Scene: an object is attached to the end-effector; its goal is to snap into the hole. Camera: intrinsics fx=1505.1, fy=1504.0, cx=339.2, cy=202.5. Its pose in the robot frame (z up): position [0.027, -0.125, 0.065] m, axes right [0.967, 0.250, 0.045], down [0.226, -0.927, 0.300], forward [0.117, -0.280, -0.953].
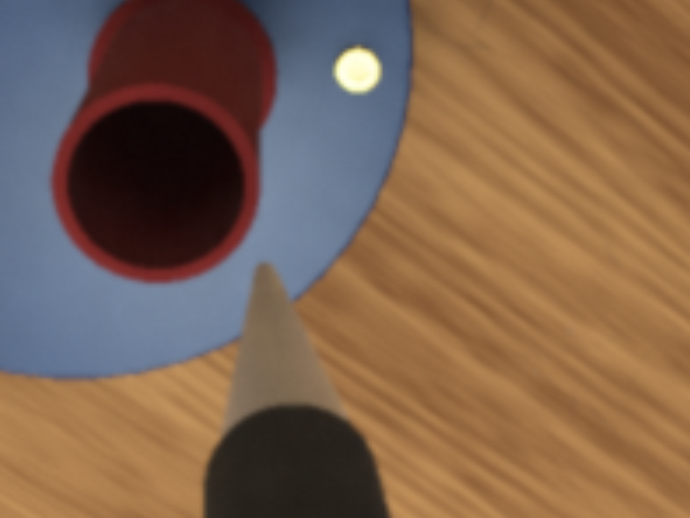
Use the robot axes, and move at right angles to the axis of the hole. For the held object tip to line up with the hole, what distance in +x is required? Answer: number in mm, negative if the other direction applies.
-12.1

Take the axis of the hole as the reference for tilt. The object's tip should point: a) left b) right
b

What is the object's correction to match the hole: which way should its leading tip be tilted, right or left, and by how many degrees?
Right, 2 degrees

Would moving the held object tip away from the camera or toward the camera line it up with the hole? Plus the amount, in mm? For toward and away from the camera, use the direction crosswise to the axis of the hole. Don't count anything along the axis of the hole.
Toward, 4.3 mm

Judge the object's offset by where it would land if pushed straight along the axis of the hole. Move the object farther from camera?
No

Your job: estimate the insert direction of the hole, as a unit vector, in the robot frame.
[0.00, 0.00, -1.00]

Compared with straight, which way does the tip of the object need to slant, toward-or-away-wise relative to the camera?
Toward the camera

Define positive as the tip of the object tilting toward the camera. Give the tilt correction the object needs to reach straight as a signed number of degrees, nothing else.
4

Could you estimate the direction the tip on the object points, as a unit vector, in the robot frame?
[-0.02, -0.07, -1.00]

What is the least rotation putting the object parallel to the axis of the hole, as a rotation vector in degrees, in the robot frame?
[4, -1, 0]
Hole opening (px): (156, 185)
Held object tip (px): (264, 272)
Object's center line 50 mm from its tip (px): (292, 490)
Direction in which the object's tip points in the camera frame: [-0.08, -0.24, 0.97]
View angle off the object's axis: 16°
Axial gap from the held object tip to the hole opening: 10.1 mm
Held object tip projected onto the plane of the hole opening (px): (265, 238)
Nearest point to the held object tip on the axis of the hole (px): (148, 216)
